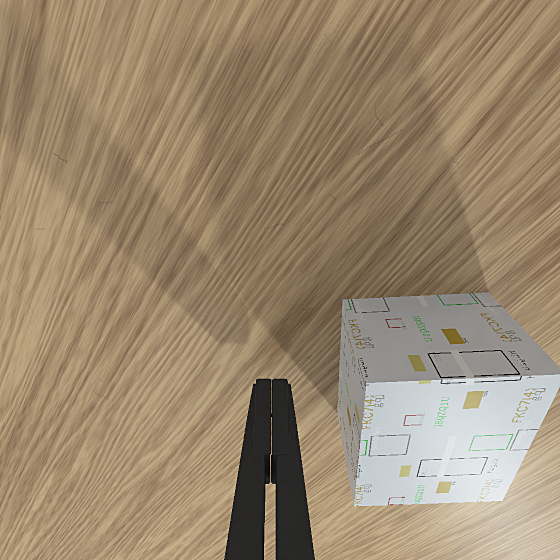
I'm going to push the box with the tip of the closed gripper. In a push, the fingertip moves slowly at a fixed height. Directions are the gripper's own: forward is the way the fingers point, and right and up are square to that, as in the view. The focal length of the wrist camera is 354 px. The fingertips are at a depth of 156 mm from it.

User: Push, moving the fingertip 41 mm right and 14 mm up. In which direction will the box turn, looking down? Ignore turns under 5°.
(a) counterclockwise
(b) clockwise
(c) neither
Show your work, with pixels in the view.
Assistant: The push goes from (271, 393) to (370, 370).
In the view, it goes mostly right.
The center of mass is at (421, 399). Projected to the push's height, it's at (414, 383).
The push's line passes above the center of mass.
Pushing right, above the center of mass, turns it clockwise.
Answer: b
